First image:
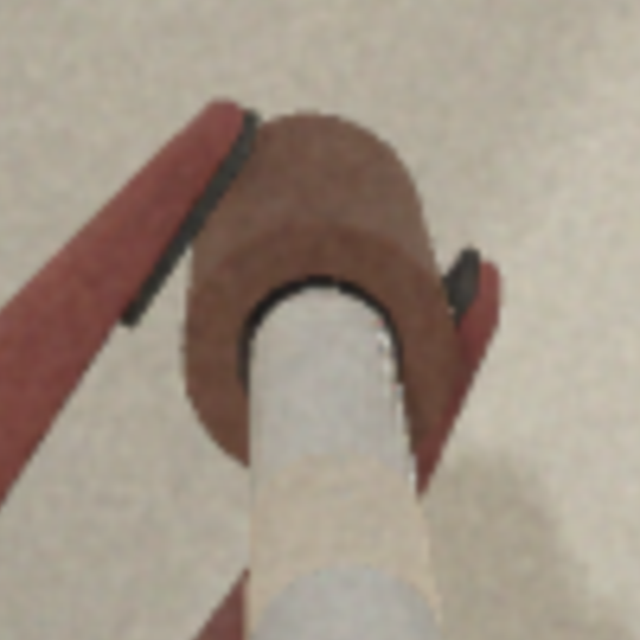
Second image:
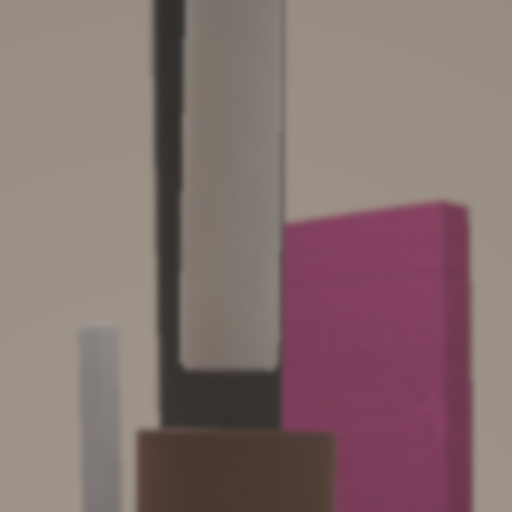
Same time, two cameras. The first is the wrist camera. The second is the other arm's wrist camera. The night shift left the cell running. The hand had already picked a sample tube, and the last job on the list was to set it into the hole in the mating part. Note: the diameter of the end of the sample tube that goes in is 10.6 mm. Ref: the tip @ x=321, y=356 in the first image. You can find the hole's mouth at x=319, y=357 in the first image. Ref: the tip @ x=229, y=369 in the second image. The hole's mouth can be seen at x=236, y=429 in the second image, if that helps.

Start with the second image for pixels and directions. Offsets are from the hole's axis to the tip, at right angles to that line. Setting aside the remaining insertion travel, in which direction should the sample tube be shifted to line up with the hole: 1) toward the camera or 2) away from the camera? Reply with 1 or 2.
1
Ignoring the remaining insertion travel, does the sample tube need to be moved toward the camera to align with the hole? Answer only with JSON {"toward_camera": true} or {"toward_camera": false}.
{"toward_camera": true}
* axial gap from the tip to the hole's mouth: 6 mm
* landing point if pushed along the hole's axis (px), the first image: x=320, y=335
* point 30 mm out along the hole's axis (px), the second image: x=240, y=154
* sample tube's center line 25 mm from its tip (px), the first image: x=329, y=448
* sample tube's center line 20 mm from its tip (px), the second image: x=231, y=187
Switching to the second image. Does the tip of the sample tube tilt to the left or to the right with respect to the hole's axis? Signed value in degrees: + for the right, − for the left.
0
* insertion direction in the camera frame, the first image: [-0.02, -0.34, 0.94]
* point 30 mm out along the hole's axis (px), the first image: x=327, y=466
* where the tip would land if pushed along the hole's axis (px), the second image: x=228, y=429
